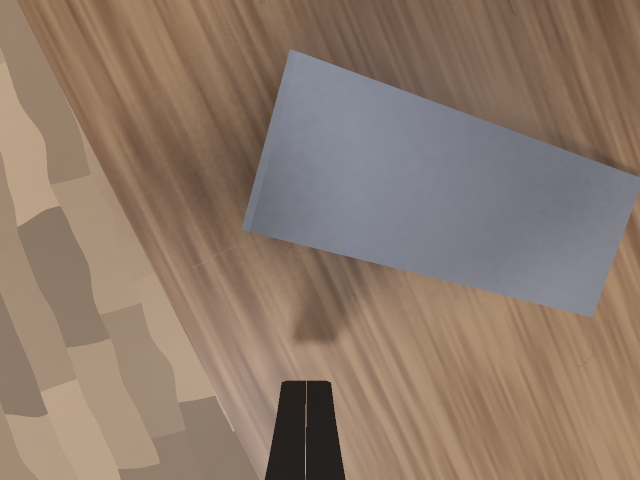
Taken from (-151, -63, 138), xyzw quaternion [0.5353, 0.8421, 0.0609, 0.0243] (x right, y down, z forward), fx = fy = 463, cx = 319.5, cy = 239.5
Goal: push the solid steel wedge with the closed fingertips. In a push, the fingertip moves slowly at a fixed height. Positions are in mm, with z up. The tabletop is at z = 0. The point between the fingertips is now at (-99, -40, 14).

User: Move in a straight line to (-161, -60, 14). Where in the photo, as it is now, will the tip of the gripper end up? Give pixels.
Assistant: (336, 151)

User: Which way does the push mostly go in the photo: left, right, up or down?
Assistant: up

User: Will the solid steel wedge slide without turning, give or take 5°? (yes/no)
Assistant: no

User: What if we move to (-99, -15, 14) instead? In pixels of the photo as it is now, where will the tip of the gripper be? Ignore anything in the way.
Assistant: (384, 420)
